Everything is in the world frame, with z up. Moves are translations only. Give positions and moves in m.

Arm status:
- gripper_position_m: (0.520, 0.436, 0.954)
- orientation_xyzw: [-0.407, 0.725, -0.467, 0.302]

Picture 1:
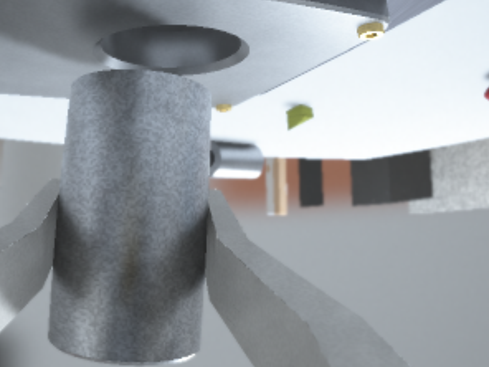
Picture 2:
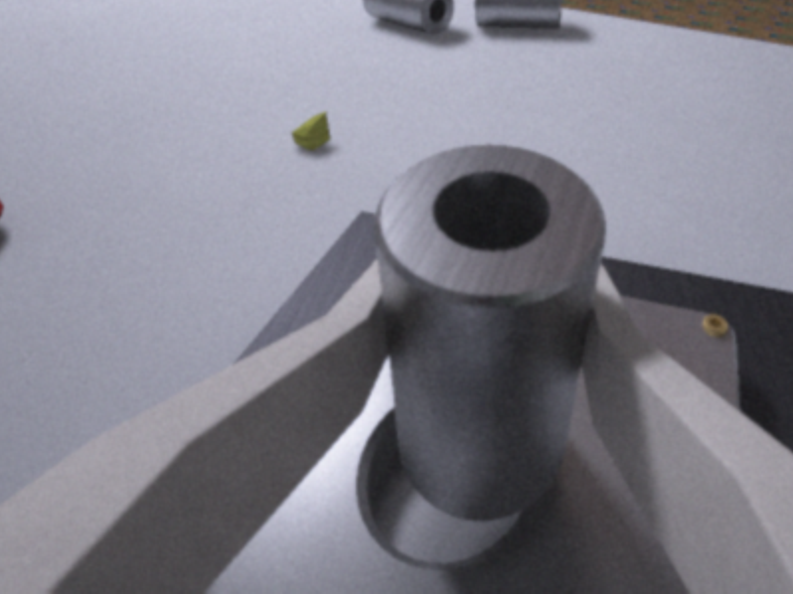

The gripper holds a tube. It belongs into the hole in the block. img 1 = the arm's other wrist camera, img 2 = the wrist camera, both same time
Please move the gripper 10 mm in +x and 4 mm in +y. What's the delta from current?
(0.010, 0.004, 0.000)
